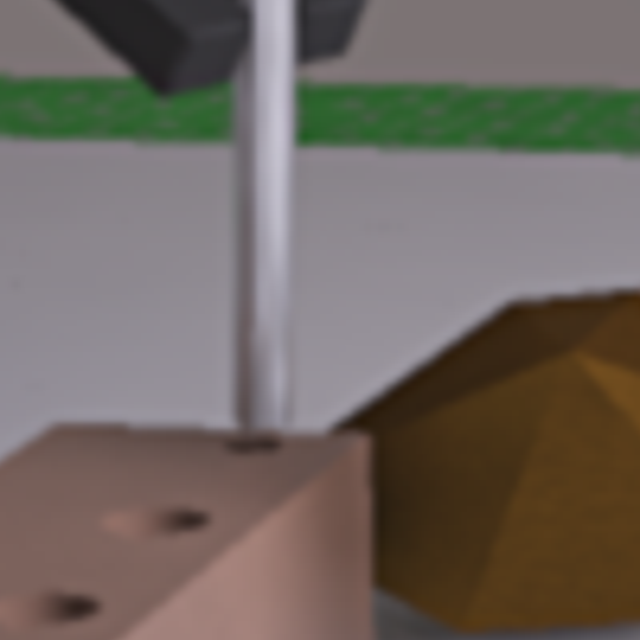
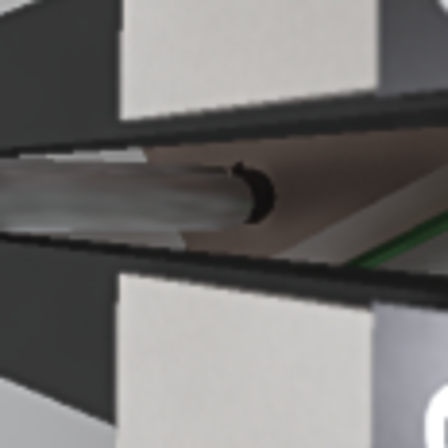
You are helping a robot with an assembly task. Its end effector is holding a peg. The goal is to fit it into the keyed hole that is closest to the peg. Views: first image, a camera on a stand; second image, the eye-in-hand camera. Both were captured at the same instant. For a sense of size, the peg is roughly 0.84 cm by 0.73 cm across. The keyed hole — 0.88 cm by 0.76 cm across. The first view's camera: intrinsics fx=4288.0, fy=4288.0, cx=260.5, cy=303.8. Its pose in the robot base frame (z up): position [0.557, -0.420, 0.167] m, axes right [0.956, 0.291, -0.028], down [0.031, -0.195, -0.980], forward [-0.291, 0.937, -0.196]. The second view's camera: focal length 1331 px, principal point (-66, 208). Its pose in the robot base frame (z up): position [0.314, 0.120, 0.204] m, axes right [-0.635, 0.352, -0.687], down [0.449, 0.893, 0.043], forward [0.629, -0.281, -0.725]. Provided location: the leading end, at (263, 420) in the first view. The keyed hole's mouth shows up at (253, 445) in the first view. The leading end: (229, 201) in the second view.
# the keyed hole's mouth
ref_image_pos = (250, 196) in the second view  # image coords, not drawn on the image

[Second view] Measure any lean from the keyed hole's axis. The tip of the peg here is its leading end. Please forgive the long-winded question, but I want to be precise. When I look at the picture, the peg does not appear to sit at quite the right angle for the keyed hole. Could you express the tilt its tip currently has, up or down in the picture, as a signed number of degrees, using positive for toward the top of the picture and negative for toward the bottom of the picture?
-3°
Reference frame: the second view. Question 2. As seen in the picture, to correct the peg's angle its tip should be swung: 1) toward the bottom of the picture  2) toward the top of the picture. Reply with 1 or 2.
2
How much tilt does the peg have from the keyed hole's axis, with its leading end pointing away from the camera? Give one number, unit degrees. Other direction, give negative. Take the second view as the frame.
-5
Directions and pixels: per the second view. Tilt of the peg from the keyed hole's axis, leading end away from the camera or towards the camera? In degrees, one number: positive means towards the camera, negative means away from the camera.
+5
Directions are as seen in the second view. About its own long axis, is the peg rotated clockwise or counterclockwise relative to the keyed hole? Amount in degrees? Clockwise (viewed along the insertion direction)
8° clockwise
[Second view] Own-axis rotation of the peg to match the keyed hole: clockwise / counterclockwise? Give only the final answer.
counterclockwise
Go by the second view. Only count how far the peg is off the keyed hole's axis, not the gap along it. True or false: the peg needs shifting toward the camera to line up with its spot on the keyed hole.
True
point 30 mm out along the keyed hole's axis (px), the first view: (246, 211)
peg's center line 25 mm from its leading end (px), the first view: (263, 229)
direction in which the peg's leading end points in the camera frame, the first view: [0.00, 0.96, 0.29]
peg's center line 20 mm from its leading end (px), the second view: (133, 200)
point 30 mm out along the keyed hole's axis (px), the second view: (120, 205)
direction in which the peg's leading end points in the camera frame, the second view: [0.75, 0.00, 0.66]
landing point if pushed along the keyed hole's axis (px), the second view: (242, 200)
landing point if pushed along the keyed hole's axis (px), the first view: (263, 446)
